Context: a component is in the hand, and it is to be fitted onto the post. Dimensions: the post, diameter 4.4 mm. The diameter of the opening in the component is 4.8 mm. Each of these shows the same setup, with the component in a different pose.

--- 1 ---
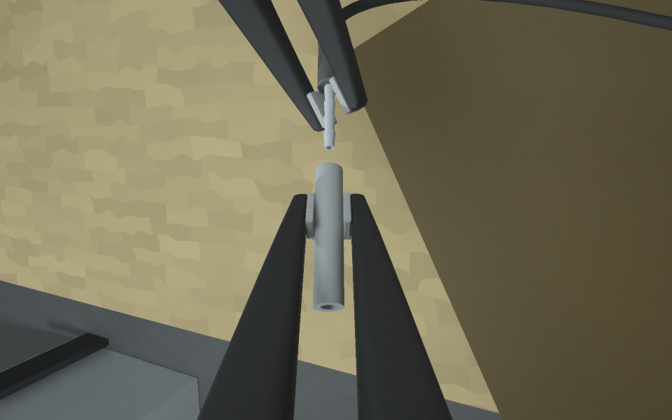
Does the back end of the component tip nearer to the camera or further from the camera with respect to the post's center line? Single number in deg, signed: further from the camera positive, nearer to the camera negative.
0
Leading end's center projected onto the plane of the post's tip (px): (329, 147)
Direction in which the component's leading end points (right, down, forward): [0.00, -0.88, 0.48]

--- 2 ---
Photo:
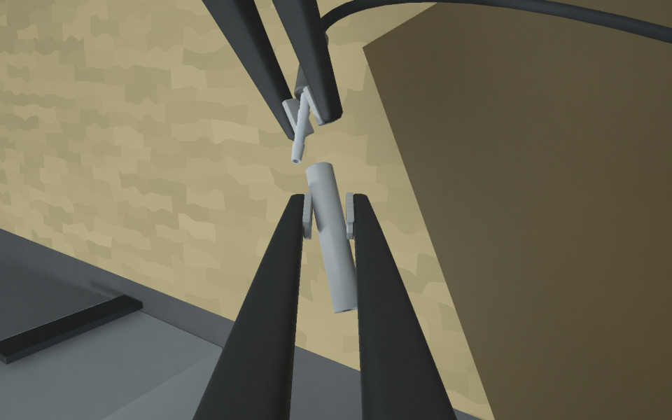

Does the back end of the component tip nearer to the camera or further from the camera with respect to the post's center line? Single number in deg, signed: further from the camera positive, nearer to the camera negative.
5
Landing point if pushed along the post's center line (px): (319, 164)
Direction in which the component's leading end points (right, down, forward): [-0.20, -0.93, 0.31]

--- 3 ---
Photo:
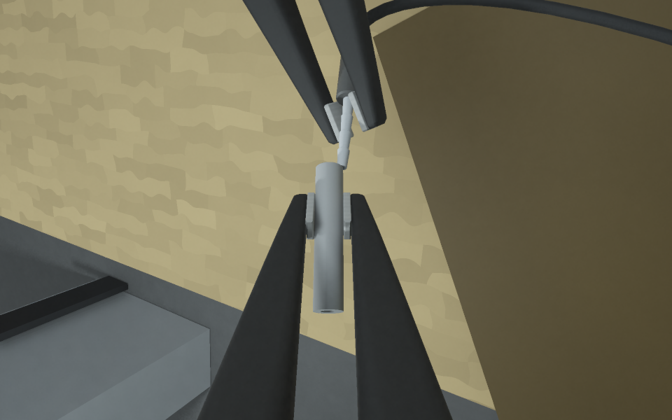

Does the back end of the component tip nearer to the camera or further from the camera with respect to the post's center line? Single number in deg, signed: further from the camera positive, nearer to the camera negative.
3
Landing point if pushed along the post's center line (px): (329, 166)
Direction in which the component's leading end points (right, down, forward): [0.00, -0.93, 0.36]

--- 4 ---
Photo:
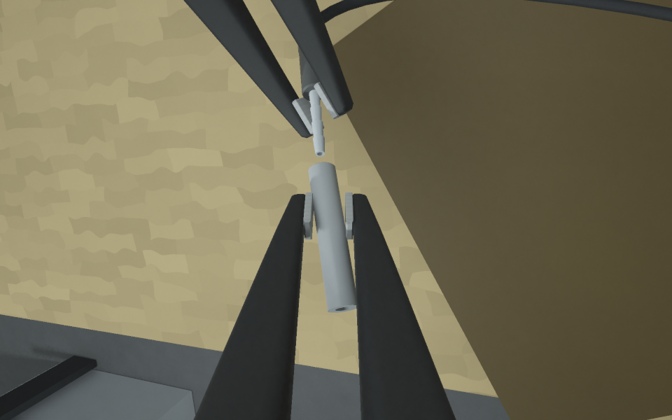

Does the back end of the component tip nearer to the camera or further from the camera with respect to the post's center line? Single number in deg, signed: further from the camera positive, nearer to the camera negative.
5
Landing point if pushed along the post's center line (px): (319, 149)
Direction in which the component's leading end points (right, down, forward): [-0.15, -0.91, 0.40]

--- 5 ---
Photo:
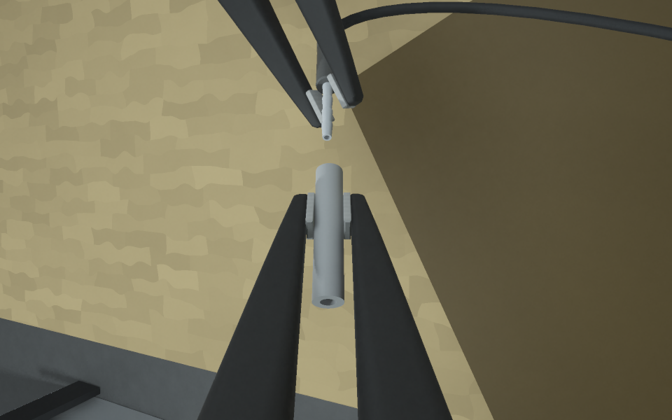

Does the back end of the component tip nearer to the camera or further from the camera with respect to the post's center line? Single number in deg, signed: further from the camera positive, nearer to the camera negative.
0
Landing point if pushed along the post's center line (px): (329, 136)
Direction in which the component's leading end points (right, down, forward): [0.00, -0.82, 0.57]
